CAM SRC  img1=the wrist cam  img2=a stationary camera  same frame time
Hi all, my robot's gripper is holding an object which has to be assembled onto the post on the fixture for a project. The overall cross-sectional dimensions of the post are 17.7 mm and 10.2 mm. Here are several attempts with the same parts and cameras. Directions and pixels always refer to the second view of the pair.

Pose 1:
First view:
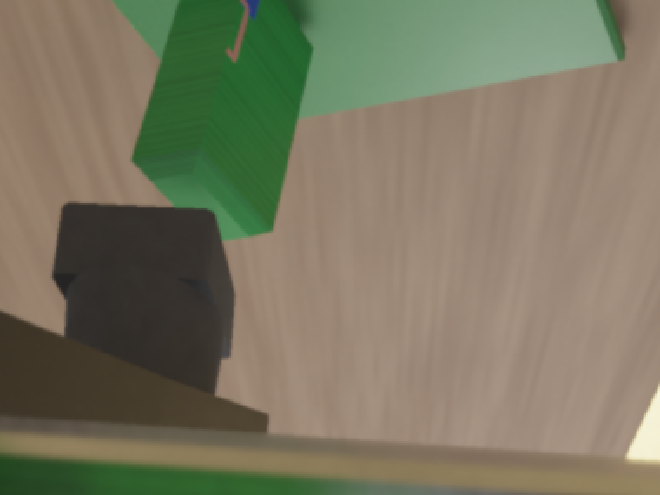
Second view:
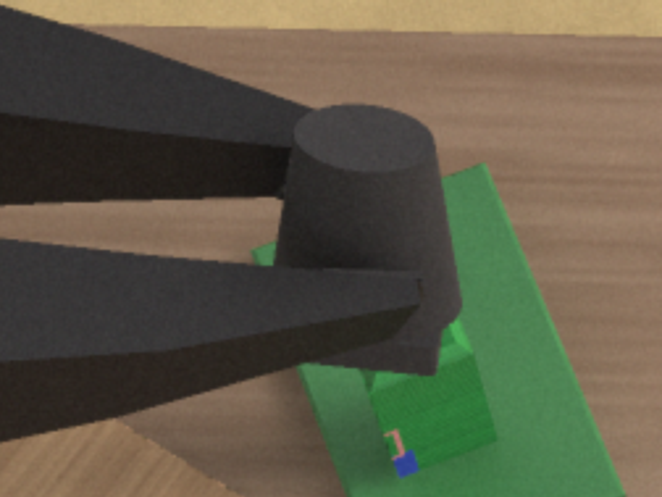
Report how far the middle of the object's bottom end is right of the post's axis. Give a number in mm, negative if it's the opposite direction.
-5.8
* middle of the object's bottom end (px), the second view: (366, 325)
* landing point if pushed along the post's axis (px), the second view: (376, 354)
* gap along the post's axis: 10.5 mm

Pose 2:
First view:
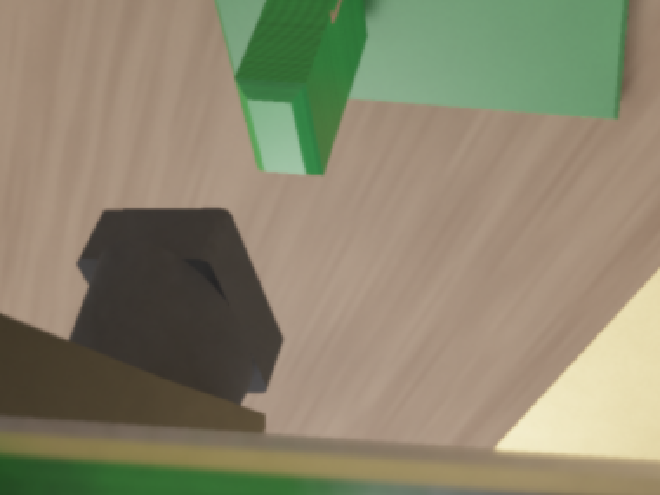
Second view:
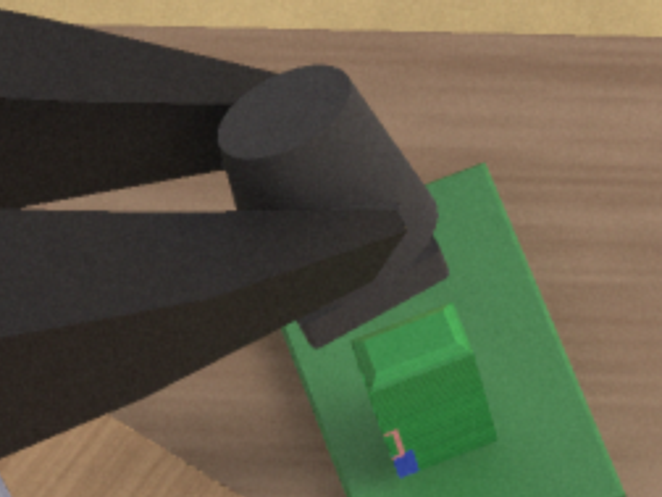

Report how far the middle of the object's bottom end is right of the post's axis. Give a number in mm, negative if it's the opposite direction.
-4.3
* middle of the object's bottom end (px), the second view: (359, 272)
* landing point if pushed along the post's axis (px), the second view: (387, 360)
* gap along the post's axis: 30.3 mm

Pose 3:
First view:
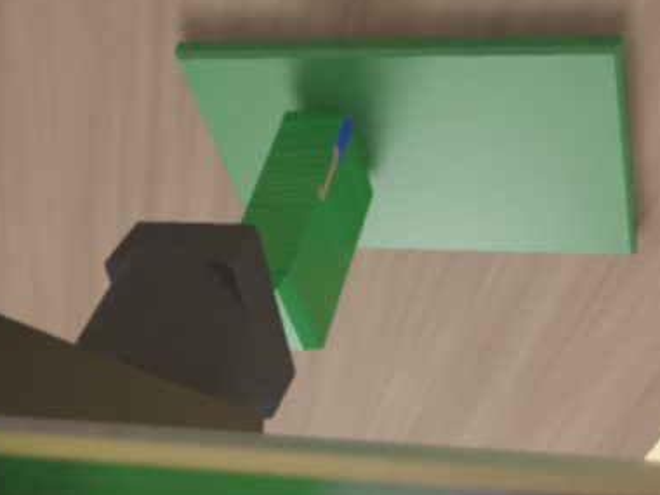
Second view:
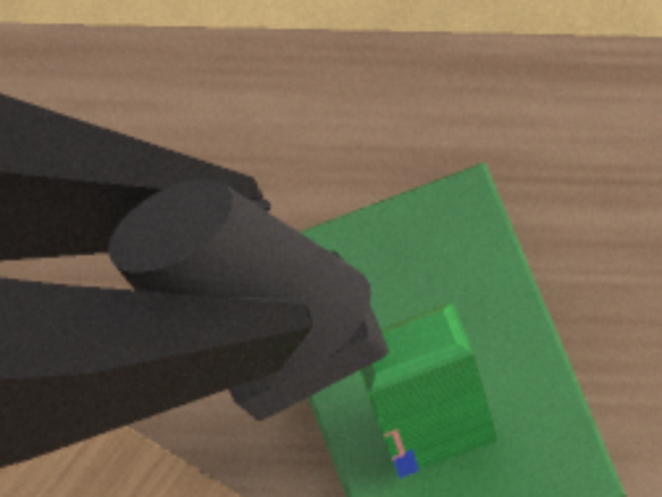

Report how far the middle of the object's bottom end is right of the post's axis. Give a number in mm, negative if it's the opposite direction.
-15.6
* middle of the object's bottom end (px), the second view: (306, 346)
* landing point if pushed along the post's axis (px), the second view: (316, 372)
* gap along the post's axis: 9.5 mm

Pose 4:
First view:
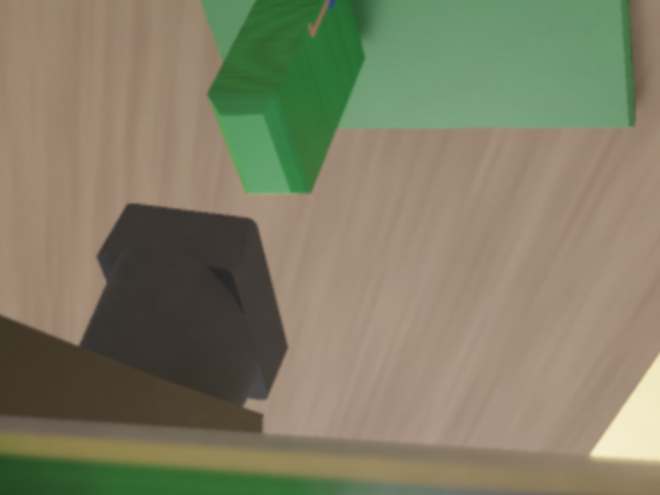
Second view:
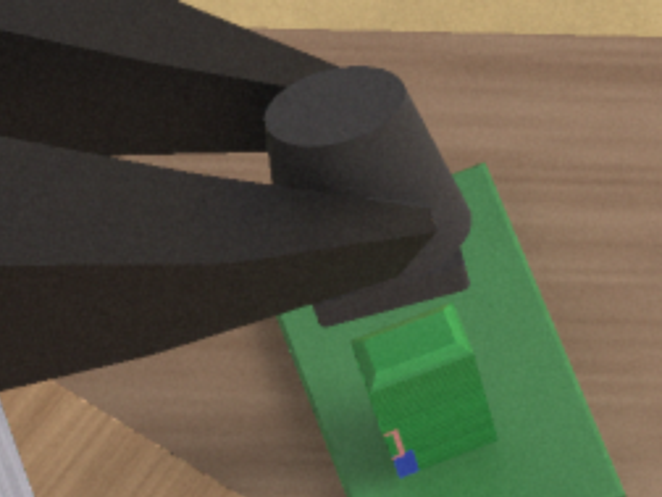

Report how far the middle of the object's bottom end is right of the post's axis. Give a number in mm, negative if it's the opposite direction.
-0.2
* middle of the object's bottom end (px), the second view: (383, 262)
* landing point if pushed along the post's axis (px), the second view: (405, 333)
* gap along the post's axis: 24.1 mm

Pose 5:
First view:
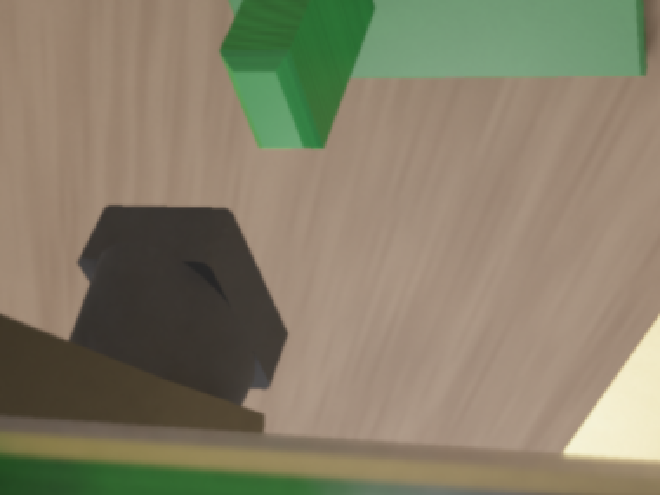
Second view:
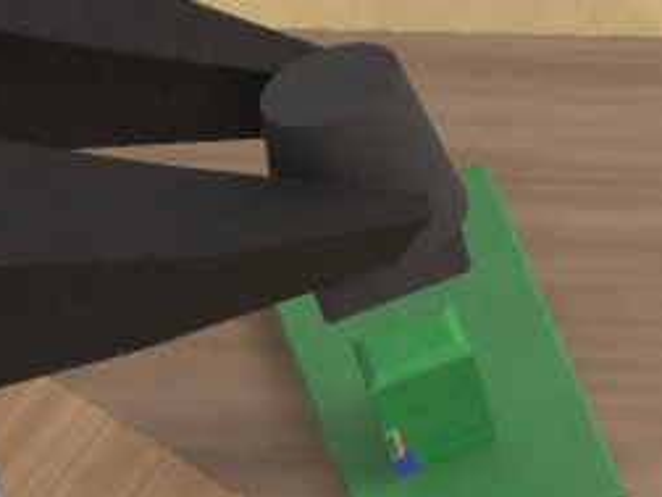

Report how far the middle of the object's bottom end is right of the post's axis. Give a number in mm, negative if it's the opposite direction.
0.0
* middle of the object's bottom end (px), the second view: (382, 254)
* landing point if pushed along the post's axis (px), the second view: (409, 341)
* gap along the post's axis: 29.9 mm

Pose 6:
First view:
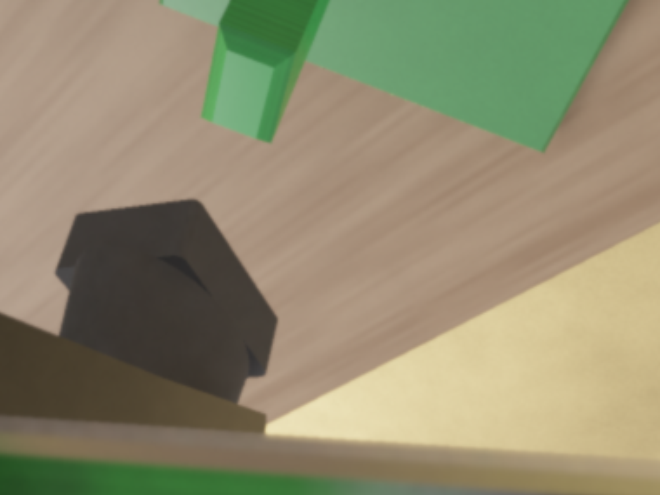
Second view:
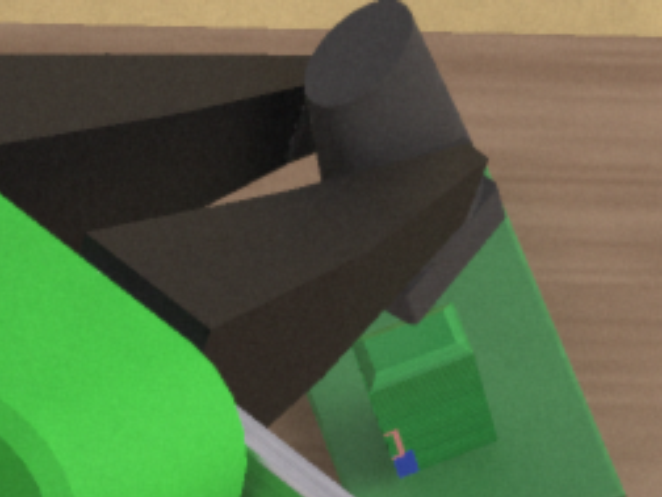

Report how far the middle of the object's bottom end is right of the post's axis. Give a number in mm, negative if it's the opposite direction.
5.7
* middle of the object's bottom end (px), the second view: (419, 248)
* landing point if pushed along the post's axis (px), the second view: (441, 323)
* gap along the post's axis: 25.6 mm
